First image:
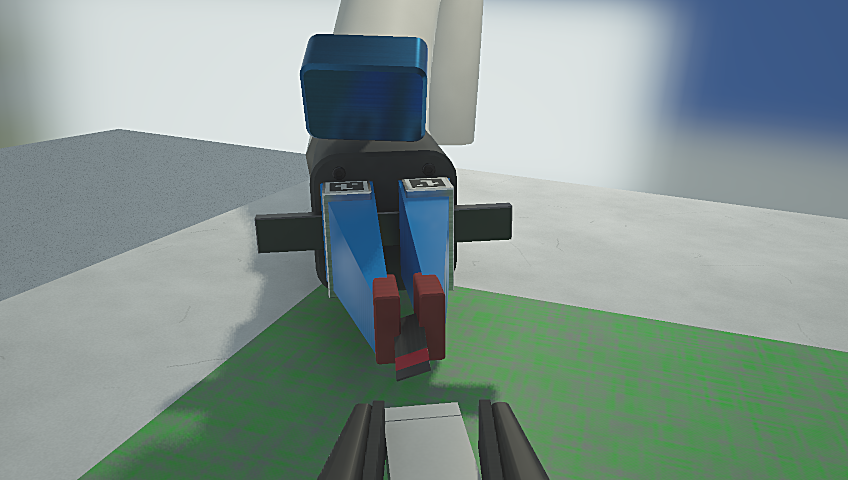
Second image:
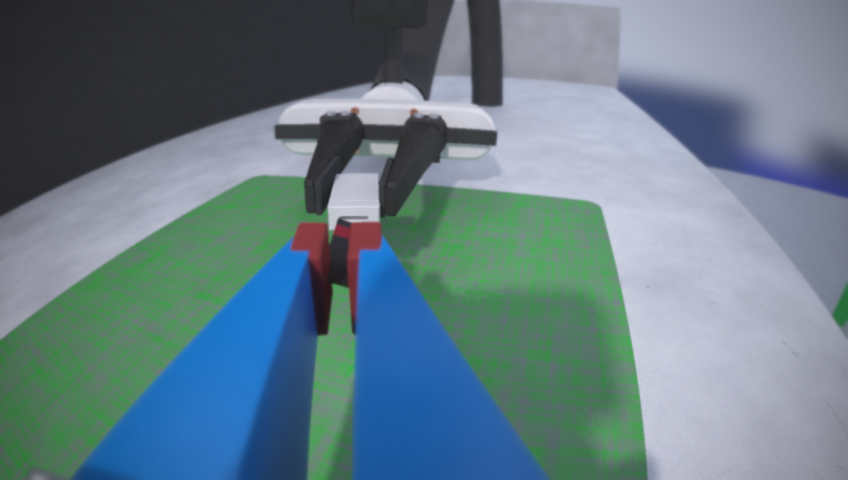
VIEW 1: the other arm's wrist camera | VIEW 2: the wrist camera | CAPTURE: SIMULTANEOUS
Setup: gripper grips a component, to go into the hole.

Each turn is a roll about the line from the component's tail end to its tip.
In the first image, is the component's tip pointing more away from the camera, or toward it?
Toward

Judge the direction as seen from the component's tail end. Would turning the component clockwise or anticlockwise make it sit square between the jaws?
Anticlockwise

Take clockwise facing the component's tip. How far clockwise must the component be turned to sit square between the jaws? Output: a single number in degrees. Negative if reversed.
+17.7
